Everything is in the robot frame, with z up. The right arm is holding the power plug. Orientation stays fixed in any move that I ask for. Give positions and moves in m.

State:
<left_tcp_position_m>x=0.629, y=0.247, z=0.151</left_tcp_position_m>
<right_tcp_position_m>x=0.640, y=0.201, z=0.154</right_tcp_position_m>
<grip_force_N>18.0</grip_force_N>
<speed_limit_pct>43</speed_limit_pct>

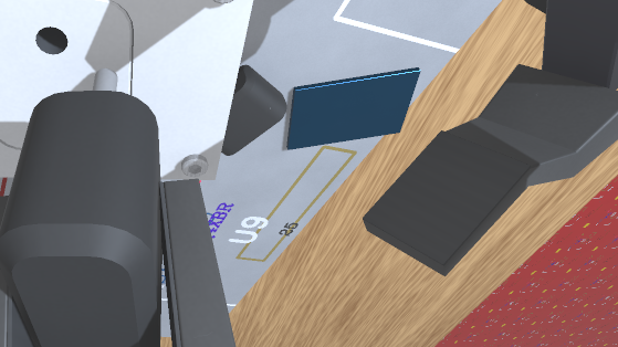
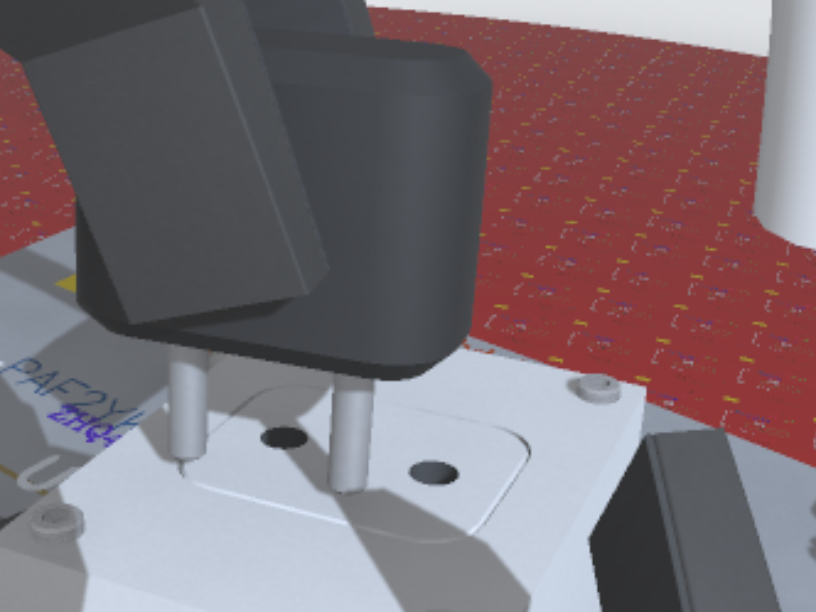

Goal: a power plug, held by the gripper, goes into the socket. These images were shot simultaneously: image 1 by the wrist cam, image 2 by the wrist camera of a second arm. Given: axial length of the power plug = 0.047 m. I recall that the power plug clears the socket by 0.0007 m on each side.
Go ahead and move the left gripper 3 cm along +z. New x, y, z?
x=0.629, y=0.247, z=0.181
